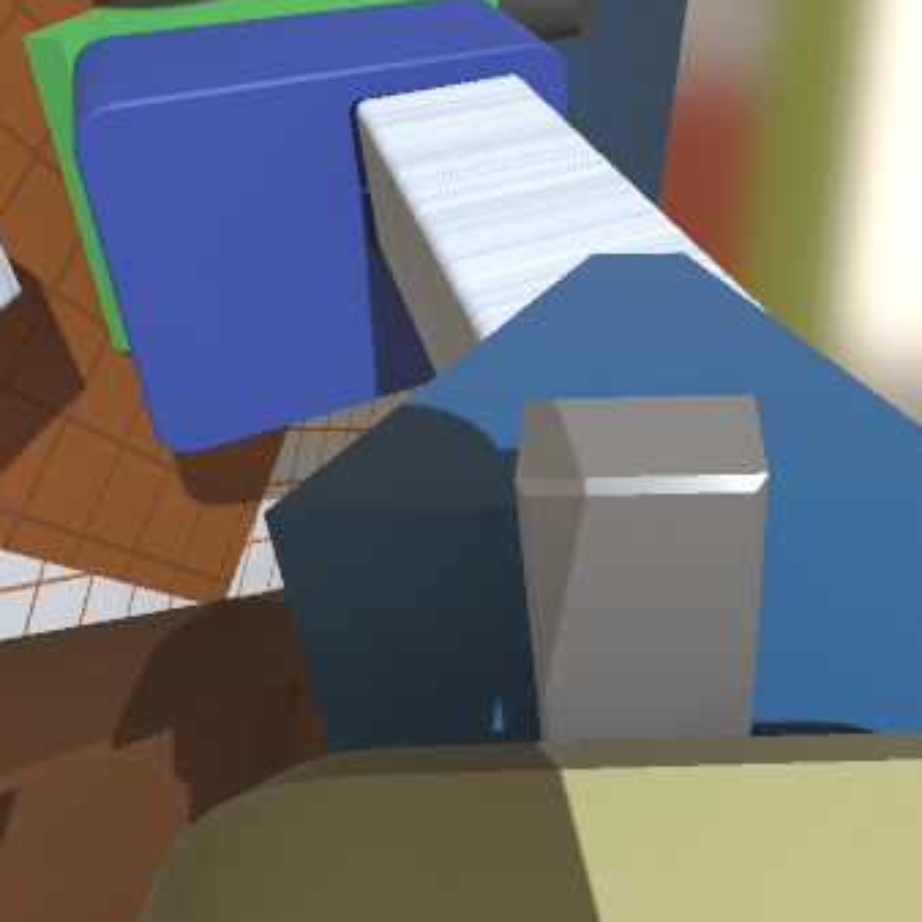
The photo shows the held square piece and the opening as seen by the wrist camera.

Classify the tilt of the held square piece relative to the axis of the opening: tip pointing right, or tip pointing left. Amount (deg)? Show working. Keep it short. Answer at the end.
Tip at [450, 164]
50 mm back along its center line: [530, 279]
If it were straight, that would be at [545, 279]
The difference has a component of 15.4 px left
At about 5.92 px/mm, that's 15.4 / 5.92 = 2.6 mm
Its back end leans asin(2.6 / 50) = 3° that way, so its tip points right
Answer: right, 3 degrees
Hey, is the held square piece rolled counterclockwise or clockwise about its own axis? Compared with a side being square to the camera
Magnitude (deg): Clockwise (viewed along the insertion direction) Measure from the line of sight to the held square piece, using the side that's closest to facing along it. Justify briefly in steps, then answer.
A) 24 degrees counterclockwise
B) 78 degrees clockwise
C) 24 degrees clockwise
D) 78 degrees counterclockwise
Across its tip, its midline runs from [368, 180] to [528, 148]
Square to the camera, that would run from [380, 209] to [518, 119]
So it's rolled about 24° clockwise
Answer: C
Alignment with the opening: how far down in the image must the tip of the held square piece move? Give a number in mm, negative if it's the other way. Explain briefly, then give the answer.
Tip at [450, 164], opening at [443, 165]
Gap along the axis ≈ 3.1 mm
Pushed straight in, it lands at [446, 158]
Its miss has a component of 6.3 px up in the image
Scale that way ≈ 4.38 px/mm
Offset = 6.3 / 4.38 = 1.4 mm
Answer: 1.4
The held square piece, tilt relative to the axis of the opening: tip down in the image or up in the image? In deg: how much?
down, 1 degree
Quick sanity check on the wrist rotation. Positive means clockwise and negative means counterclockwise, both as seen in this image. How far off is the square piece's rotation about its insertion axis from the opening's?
-2°
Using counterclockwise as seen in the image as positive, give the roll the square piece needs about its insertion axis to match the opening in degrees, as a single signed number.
-2
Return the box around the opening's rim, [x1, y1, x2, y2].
[347, 74, 524, 256]
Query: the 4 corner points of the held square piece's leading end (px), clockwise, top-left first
[354, 102], [521, 73], [534, 217], [380, 253]
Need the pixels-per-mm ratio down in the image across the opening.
4.4
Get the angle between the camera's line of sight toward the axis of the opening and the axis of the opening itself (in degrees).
29 degrees
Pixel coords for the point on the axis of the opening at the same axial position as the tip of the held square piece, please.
[447, 171]
